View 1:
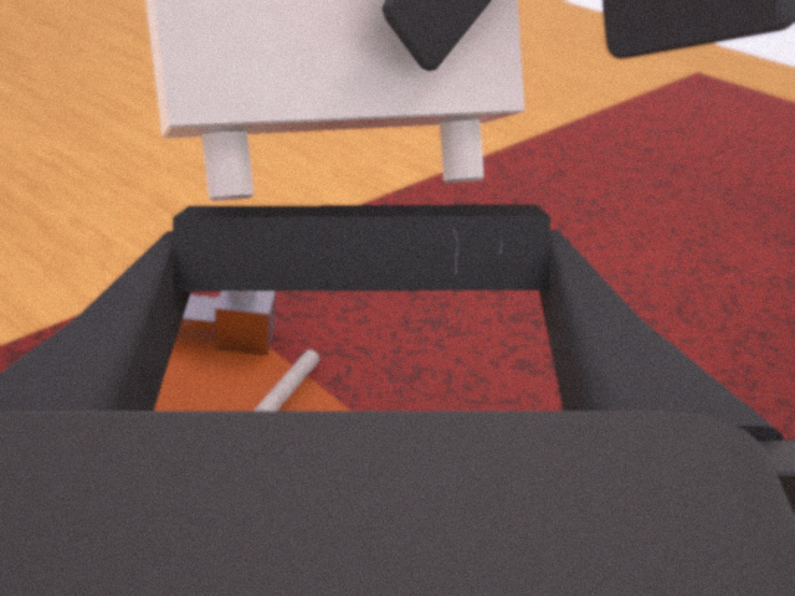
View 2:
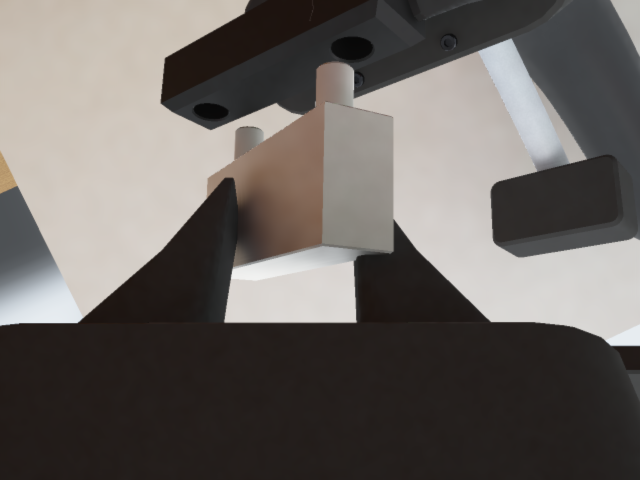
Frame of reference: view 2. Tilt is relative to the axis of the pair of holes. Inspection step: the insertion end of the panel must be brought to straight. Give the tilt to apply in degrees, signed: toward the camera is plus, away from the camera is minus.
-7°

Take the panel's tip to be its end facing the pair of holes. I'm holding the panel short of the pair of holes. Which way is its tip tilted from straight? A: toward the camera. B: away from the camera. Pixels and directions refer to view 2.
A

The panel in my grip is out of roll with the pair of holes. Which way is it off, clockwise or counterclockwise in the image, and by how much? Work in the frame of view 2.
Counterclockwise, by 21°.

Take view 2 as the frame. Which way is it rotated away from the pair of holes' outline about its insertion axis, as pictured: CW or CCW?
CCW

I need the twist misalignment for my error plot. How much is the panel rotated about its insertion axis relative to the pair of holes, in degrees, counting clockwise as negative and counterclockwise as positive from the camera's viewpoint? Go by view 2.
21°

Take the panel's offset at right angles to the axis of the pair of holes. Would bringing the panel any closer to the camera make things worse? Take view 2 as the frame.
No

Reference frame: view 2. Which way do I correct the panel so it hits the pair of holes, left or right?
left

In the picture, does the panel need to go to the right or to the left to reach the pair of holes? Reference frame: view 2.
It needs to go to the left.

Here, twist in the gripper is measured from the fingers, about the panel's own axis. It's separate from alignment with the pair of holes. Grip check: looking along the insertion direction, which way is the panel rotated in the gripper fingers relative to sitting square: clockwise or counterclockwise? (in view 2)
Clockwise
